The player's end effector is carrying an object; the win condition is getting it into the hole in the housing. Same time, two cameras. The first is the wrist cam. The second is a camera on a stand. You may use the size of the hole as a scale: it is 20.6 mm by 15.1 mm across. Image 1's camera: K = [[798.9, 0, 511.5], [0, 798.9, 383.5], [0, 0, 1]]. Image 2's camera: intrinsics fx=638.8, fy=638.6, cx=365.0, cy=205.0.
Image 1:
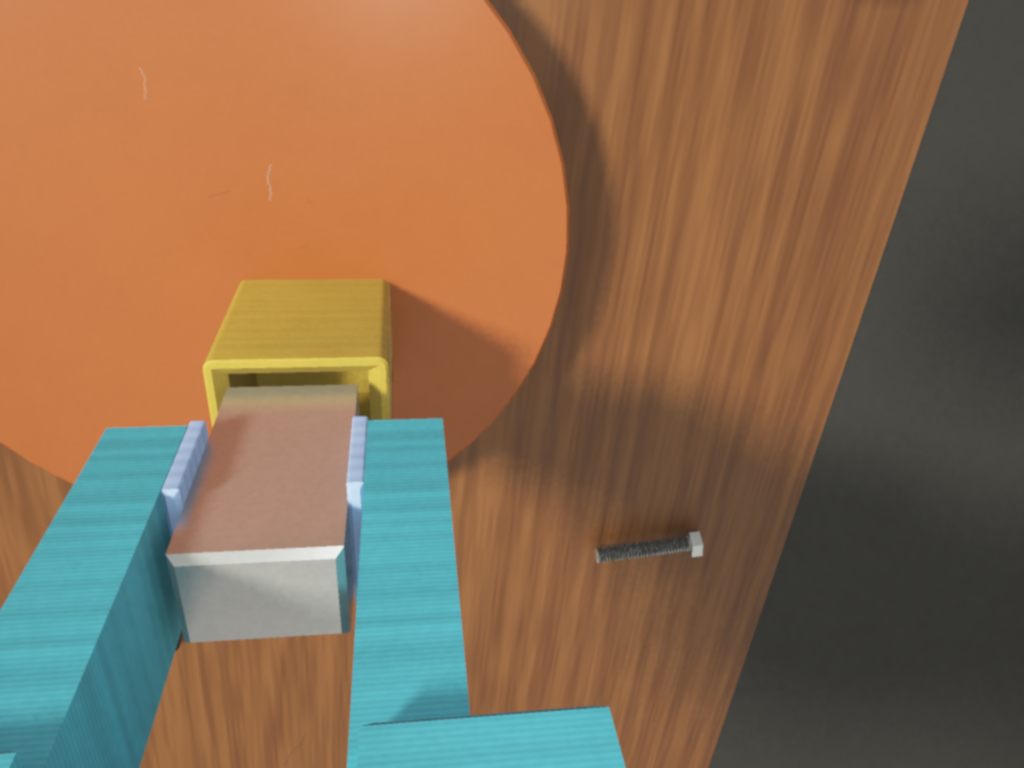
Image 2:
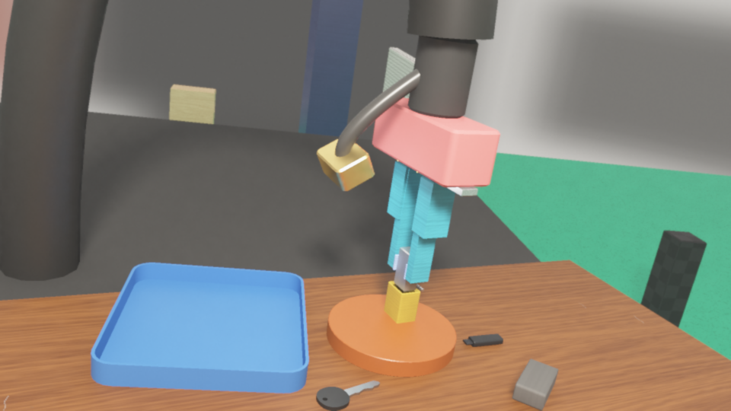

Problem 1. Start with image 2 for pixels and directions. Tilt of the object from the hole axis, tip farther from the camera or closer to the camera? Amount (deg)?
0 deg
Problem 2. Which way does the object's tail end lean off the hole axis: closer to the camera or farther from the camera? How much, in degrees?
0 deg
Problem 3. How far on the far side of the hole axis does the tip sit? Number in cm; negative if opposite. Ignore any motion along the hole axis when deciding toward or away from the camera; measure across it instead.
-0.1
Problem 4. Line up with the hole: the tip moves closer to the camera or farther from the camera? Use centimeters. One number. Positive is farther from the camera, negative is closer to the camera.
0.1
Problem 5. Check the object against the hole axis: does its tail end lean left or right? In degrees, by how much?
0 deg
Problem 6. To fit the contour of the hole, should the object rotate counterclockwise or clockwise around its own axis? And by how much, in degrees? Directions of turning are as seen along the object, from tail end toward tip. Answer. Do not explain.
0 deg
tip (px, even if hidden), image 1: (297, 420)
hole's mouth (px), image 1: (301, 421)
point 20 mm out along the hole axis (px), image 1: (286, 502)
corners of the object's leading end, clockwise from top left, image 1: (235, 389), (352, 386), (356, 449), (245, 453)
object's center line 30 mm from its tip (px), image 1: (271, 553)
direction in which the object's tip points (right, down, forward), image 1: [-0.12, -0.49, 0.86]
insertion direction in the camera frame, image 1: [-0.12, -0.49, 0.86]
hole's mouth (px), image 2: (404, 286)
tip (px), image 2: (404, 286)
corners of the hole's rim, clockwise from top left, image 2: (392, 282), (405, 281), (416, 290), (403, 292)
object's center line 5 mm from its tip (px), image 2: (405, 282)
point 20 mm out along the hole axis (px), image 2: (407, 267)
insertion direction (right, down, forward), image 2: [-0.14, 0.94, 0.32]
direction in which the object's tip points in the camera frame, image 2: [-0.14, 0.94, 0.32]
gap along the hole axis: 0.0 cm
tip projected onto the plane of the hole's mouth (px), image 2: (404, 286)
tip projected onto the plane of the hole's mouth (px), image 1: (298, 420)
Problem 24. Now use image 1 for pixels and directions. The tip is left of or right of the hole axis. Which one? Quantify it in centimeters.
left, 0.1 cm
